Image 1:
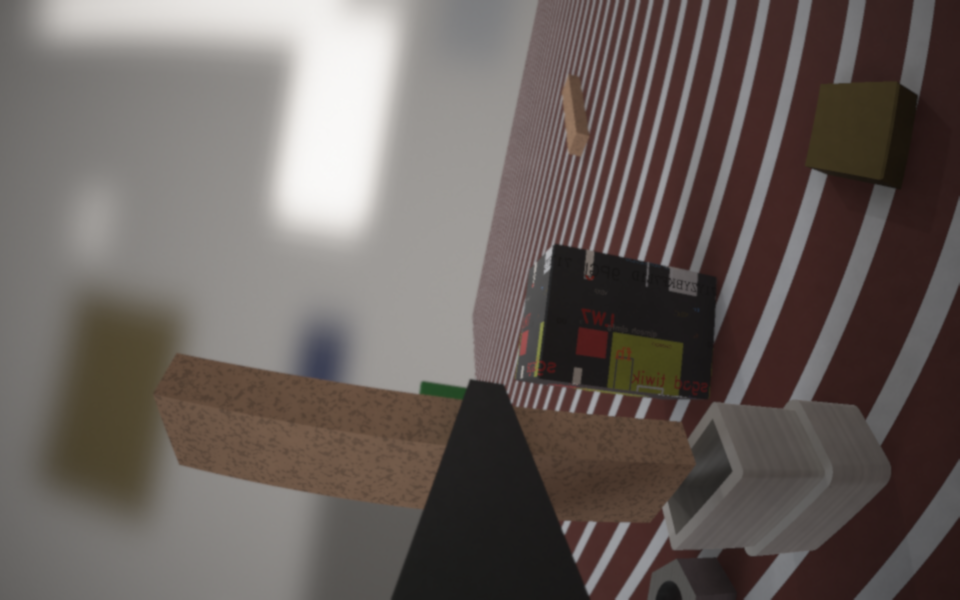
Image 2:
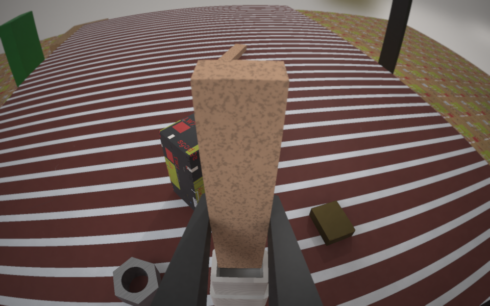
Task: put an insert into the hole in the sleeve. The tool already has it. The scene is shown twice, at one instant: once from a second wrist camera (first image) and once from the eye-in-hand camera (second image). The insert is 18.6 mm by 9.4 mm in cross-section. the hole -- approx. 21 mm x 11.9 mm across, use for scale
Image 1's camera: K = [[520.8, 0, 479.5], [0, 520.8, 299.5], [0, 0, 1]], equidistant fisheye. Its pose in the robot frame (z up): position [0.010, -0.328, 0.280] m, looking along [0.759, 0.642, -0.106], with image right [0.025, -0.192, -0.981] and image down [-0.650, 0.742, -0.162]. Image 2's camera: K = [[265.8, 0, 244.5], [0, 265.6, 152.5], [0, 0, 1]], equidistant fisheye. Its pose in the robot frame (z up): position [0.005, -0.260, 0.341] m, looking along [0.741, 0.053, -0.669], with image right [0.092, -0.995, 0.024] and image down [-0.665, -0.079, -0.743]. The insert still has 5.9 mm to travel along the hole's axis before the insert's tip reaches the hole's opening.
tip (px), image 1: [665, 474]
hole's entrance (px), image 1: [694, 479]
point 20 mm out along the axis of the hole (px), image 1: [595, 474]
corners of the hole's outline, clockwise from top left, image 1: [712, 418], [732, 471], [675, 535], [663, 485]
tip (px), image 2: [239, 258]
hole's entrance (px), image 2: [239, 265]
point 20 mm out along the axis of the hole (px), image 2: [240, 245]
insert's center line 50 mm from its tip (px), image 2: [239, 186]
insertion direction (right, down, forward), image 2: [-0.02, 0.74, 0.67]
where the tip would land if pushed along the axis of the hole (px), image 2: [239, 263]
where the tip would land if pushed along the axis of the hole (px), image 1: [693, 475]

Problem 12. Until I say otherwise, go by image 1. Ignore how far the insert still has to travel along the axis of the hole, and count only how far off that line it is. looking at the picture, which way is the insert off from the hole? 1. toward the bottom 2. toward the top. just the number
2

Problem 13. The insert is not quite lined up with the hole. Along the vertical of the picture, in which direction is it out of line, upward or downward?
Upward

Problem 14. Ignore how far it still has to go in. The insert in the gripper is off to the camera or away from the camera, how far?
Away from the camera, 0.7 mm.

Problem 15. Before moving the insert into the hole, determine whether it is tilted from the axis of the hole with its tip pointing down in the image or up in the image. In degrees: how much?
up, 1°
